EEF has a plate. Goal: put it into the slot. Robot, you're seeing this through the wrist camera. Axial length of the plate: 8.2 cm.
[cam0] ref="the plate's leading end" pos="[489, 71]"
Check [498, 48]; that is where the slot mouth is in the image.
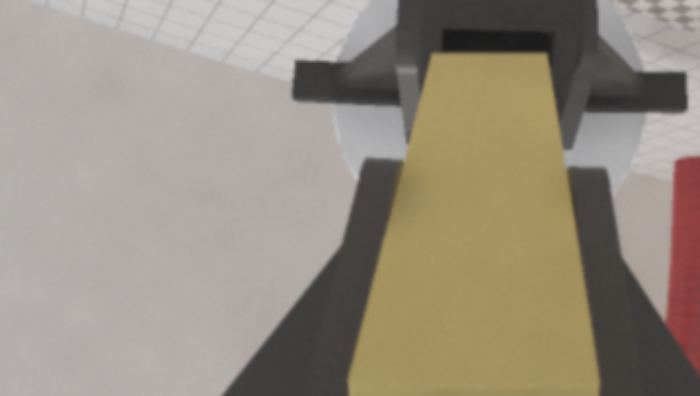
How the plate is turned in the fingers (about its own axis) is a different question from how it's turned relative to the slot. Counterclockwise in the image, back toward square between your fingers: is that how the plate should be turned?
No
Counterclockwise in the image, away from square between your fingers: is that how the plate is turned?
Yes
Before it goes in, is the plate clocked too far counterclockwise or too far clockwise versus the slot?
counterclockwise
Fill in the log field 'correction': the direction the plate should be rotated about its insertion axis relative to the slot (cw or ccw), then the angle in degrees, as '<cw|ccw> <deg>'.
cw 2
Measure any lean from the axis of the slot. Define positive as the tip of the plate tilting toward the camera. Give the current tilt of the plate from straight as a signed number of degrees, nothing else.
-10
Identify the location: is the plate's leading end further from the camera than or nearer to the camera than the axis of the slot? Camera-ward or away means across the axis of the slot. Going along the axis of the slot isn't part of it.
further
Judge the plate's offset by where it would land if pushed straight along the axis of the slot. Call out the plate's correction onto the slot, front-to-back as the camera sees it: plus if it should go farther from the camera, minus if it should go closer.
-1.2 mm
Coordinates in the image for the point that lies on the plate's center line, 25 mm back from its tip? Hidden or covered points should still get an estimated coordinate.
[486, 130]
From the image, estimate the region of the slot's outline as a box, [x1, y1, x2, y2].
[441, 28, 555, 67]
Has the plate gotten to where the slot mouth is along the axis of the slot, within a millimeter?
no
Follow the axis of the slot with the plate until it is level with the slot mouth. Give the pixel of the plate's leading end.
[489, 54]
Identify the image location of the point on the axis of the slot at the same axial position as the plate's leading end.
[498, 64]
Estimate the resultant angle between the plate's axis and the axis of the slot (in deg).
10
